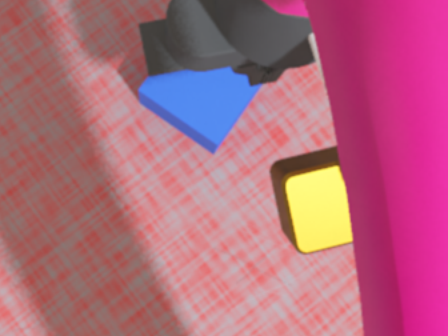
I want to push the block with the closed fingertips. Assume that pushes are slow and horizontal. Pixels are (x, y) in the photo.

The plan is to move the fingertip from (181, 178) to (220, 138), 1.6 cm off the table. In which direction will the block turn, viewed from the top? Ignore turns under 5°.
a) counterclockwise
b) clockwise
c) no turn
a
